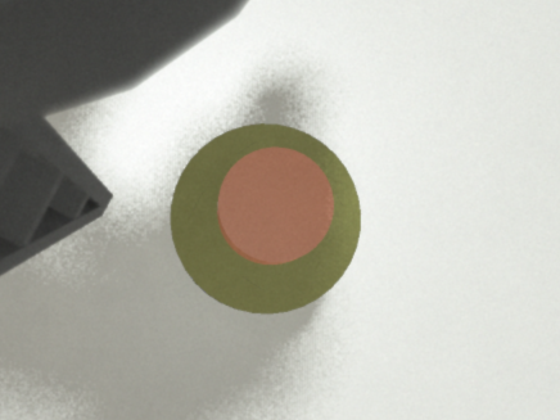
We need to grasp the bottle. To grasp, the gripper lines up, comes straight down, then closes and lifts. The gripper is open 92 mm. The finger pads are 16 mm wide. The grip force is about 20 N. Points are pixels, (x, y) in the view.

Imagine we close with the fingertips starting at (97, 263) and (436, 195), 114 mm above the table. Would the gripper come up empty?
No
